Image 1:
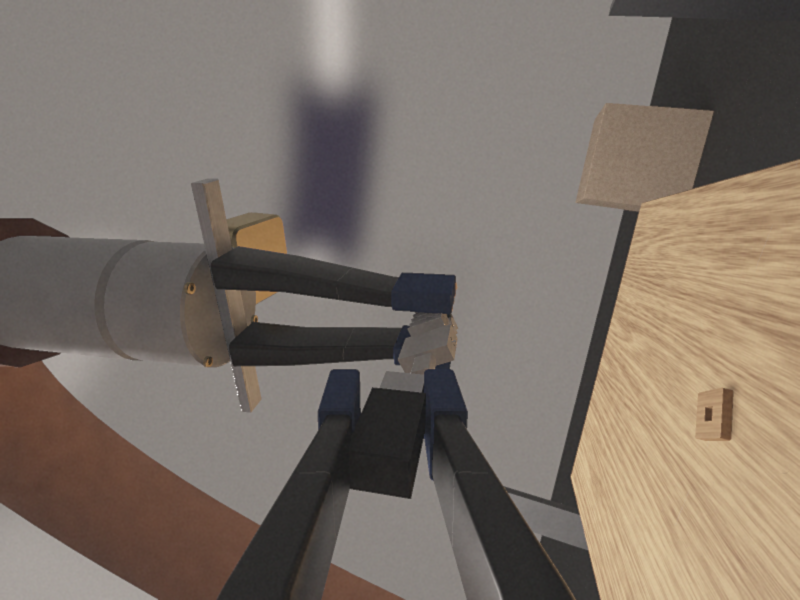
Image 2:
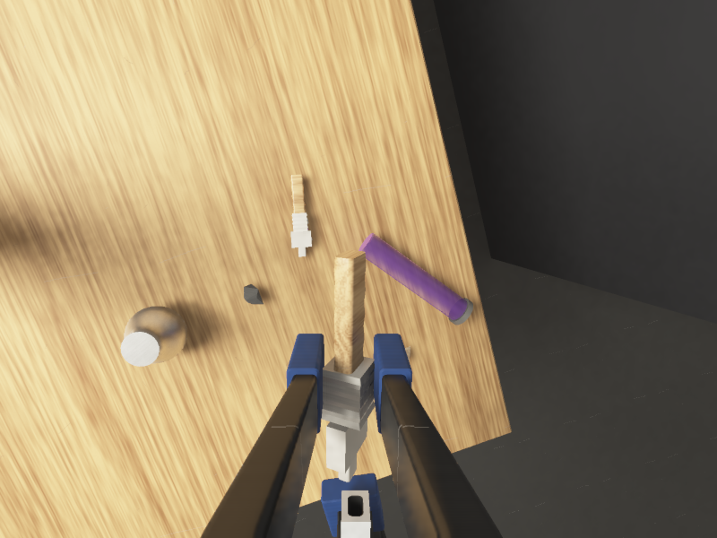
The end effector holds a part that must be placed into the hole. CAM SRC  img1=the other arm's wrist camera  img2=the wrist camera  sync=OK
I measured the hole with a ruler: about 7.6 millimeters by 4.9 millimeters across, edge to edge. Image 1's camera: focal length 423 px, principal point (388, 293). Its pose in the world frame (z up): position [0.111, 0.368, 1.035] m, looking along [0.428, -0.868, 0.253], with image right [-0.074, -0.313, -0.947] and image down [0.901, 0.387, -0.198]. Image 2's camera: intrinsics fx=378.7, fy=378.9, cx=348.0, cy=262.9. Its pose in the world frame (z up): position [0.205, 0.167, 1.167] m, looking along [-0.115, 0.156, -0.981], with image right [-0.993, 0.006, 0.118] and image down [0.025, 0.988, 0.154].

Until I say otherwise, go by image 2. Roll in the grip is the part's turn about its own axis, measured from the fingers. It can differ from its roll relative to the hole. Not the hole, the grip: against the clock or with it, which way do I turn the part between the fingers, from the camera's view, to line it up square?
against

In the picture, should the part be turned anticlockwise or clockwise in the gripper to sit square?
anticlockwise

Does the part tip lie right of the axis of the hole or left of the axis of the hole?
left

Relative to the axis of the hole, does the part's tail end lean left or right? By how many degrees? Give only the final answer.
0°

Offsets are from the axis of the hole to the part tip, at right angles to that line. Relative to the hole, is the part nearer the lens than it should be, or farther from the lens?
Farther

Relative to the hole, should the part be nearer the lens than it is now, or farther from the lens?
Nearer

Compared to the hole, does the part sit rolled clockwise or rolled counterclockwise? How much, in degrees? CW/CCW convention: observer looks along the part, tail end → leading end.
clockwise, 24°

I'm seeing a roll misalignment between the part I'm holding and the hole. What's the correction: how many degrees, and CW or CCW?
24° CCW
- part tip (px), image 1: (421, 375)
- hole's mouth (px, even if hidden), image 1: (406, 385)
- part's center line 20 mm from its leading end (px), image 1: (429, 343)
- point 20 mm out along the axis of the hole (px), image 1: (416, 350)
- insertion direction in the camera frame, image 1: [-0.22, 0.40, -0.89]
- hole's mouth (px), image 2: (355, 505)
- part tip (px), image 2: (347, 473)
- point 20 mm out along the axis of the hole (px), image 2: (356, 454)
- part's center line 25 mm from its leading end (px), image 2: (348, 408)
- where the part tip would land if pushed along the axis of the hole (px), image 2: (347, 497)
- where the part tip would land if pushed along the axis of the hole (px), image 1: (416, 394)

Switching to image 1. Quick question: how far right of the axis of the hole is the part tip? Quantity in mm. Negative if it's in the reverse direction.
4

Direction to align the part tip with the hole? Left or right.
left
